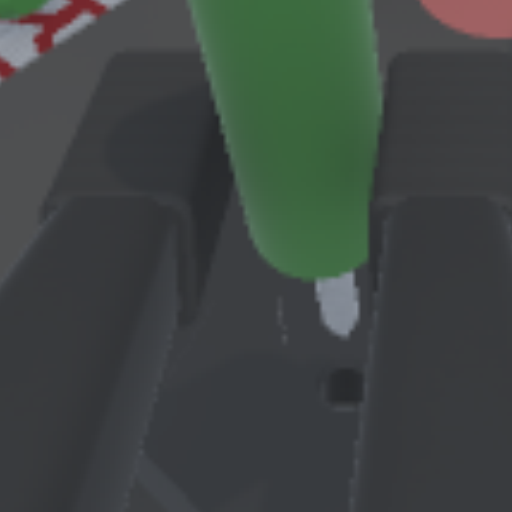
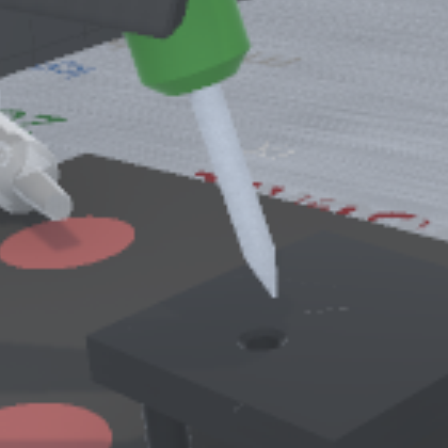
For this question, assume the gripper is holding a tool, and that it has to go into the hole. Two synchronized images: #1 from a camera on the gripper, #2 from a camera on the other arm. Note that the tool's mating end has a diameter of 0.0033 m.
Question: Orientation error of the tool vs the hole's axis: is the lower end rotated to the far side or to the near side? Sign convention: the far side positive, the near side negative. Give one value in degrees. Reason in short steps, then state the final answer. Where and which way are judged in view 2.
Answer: If it were straight, the tool would be seen about 66° from end-on
It's seen about 72° from end-on
Its top leans 72 - 66 = 6° to the far side, so its lower end points to the near side
So: -6
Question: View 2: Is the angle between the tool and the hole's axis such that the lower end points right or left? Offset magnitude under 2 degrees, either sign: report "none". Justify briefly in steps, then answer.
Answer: Lower end at (275, 296)
20 mm back along its center line: (214, 119)
If it were straight, that would be at (263, 113)
The difference has a component of 50.1 px left
At about 10.0 px/mm, that's 50.1 / 10.0 = 5.0 mm
Its top leans asin(5.0 / 20) = 14° that way, so its lower end points right
So: right
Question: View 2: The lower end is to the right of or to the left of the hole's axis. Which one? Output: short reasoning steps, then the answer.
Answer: Lower end at (275, 296), hole at (262, 339)
Gap along the axis ≈ 4.8 mm
Pushed straight in, it lands at (277, 337)
Its miss has a component of 15.6 px right
Scale that way ≈ 9.36 px/mm
Offset = 15.6 / 9.36 = 1.7 mm
So: right
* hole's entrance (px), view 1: (345, 384)
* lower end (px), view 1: (344, 334)
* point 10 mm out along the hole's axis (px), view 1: (347, 313)
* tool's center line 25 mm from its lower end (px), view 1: (321, 212)
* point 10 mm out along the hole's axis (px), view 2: (255, 252)
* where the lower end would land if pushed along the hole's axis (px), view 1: (344, 367)
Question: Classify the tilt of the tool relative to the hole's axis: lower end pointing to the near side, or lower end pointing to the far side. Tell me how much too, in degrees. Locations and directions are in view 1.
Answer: 15 degrees to the far side
